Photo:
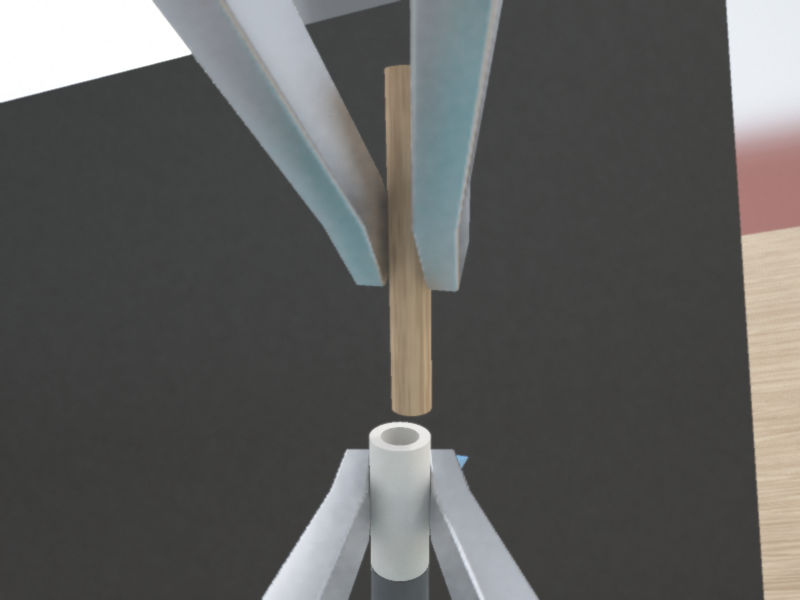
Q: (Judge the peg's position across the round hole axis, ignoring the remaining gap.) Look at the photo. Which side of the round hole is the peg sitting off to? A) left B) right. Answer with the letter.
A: B
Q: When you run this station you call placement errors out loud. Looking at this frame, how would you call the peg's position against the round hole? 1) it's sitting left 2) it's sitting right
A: 2
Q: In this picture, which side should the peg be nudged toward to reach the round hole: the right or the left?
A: It should be nudged toward the left.
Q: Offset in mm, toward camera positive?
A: 3.3 mm
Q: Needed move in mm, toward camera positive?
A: -3.3 mm
